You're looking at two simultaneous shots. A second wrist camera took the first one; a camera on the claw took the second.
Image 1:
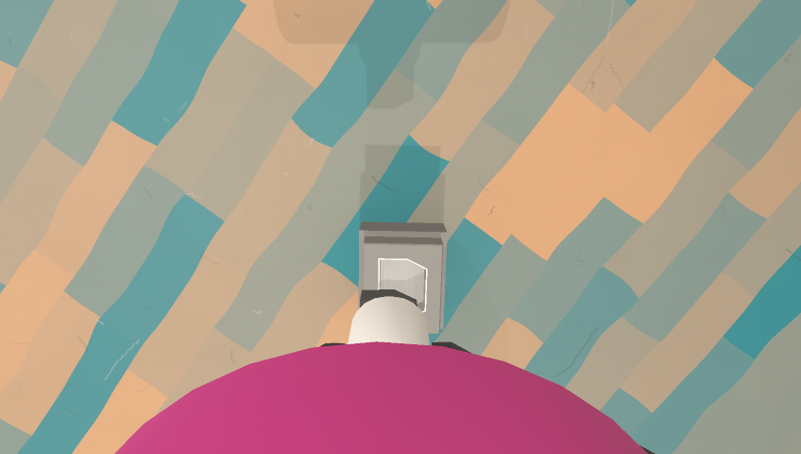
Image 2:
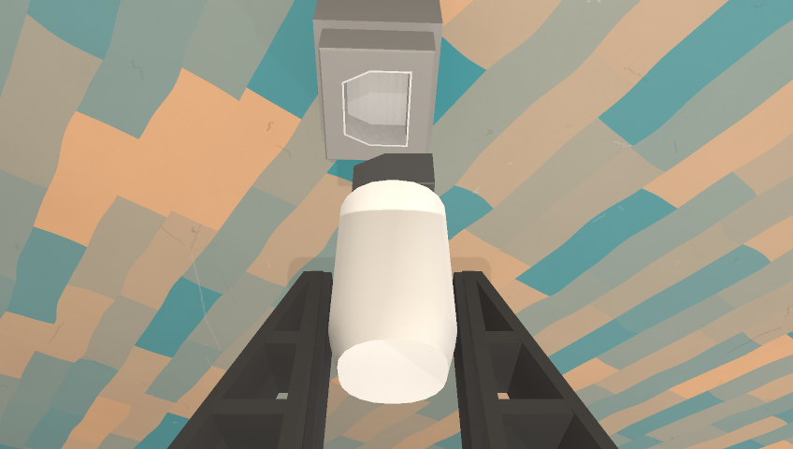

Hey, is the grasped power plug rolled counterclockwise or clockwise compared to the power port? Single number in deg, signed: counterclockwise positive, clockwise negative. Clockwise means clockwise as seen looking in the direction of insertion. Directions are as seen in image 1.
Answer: 2
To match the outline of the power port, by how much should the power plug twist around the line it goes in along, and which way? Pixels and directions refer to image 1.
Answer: Clockwise, 2°.
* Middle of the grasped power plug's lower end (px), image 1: (389, 323)
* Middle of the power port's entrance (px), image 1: (402, 289)
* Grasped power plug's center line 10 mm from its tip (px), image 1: (389, 338)
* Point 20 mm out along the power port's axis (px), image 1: (403, 311)
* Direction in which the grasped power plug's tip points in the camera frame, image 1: [0.00, -0.20, 0.98]
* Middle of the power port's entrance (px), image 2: (376, 110)
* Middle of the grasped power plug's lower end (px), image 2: (392, 192)
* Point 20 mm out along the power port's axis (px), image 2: (374, 162)
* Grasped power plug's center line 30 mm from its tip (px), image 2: (392, 317)
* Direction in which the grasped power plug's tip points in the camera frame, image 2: [0.00, -0.70, 0.72]
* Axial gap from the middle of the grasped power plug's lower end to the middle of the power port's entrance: 29.3 mm
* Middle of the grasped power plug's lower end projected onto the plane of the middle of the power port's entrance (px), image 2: (392, 110)
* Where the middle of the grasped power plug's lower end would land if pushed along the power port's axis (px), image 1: (390, 289)
